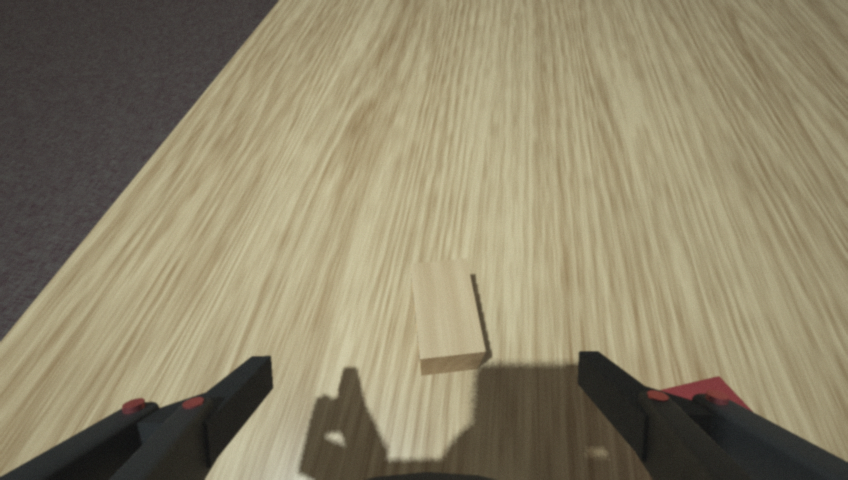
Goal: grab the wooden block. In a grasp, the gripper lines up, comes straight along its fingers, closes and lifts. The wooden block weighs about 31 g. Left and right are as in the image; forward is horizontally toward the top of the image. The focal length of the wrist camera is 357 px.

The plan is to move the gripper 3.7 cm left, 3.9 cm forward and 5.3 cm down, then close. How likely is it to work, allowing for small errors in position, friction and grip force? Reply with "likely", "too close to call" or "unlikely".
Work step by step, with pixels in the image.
Open fingertips: (255, 320) and (455, 318)
Their height above the table: 1.9 cm
Way in: a finger hits the wooden block at (474, 347).
Answer: unlikely

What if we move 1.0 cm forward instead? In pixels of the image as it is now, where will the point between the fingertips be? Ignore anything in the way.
(425, 341)

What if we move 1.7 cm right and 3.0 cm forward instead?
(468, 290)
